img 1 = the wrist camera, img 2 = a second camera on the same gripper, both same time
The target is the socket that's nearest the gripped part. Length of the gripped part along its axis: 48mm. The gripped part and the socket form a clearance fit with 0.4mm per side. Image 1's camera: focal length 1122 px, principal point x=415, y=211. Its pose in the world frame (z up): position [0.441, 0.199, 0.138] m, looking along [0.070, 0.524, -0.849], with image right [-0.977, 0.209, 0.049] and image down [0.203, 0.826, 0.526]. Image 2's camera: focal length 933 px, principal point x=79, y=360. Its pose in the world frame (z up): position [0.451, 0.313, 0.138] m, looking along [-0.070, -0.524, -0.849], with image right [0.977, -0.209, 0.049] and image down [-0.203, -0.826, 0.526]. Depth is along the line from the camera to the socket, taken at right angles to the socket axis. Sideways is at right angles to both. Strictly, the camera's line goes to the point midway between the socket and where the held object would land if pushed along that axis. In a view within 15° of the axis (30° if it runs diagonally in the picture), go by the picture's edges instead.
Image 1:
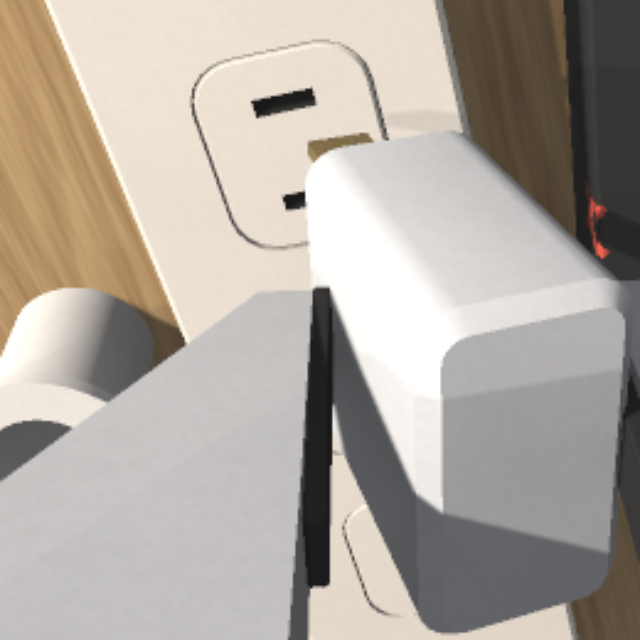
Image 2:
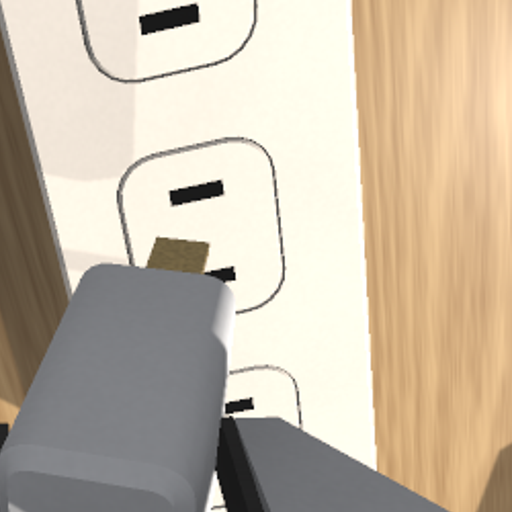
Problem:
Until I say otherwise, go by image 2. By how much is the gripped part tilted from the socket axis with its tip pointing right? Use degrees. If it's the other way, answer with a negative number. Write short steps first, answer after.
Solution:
Tip at x=180, y=288
30 mm back along its center line: x=131, y=451
If it were straight, that would be at x=224, y=434
The difference has a component of 94.0 px left
At about 10.37 px/mm, that's 94.0 / 10.37 = 9.1 mm
Its back end leans asin(9.1 / 30) = 18° that way, so its tip points right
So: 18

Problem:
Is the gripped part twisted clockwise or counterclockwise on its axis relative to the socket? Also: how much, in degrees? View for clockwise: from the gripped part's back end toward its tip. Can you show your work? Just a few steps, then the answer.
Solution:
Across its tip, its midline runs from x=154, y=285 to x=205, y=292
Matched to the socket, that would run from x=155, y=290 to x=205, y=287
So it's rolled about 12° clockwise
So: Clockwise, 12°
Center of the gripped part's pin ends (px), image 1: x=339, y=198
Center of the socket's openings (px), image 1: x=299, y=151
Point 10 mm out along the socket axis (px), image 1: x=295, y=196
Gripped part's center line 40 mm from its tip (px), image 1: x=488, y=415
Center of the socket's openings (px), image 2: x=203, y=236
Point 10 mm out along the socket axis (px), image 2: x=216, y=270
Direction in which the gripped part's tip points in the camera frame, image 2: [0.24, -0.59, 0.77]
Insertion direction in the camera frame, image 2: [-0.05, -0.53, 0.85]
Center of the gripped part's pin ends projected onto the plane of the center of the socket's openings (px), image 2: x=167, y=245
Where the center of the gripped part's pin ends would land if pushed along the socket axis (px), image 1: x=340, y=141

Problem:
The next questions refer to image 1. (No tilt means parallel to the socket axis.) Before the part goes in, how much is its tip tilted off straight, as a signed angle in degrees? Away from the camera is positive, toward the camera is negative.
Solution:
+7°

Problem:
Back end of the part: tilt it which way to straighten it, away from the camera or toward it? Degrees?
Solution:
Away from the camera, 7°
